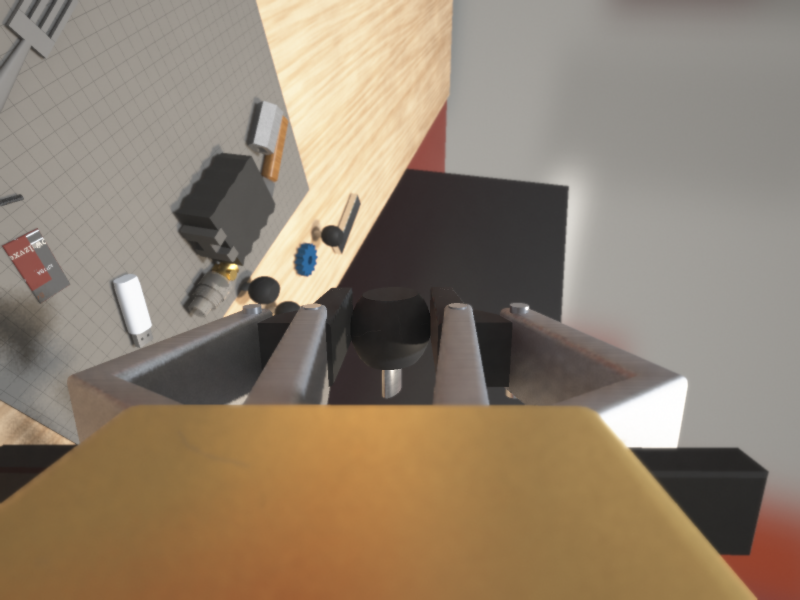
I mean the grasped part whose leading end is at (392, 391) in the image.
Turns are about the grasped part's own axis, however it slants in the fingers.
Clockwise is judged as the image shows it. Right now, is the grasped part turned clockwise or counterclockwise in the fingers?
Clockwise
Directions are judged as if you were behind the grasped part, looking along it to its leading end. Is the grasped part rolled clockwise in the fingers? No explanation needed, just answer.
Yes
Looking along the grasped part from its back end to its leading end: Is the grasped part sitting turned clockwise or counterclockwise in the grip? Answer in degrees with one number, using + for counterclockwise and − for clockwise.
-24
